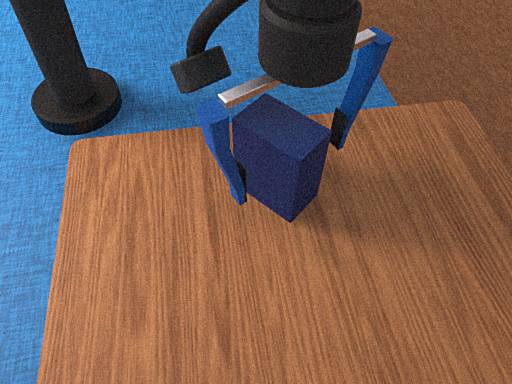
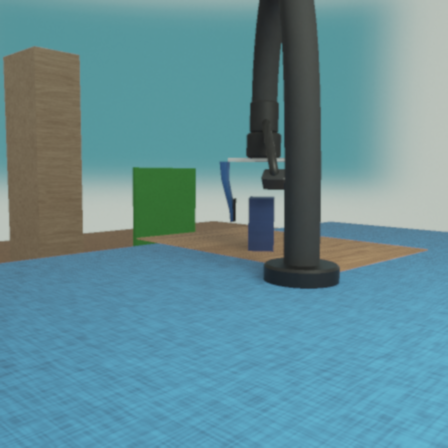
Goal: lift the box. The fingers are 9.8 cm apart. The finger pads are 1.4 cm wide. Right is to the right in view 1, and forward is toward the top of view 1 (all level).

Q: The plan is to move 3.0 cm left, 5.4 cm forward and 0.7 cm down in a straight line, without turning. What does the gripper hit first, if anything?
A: Nothing
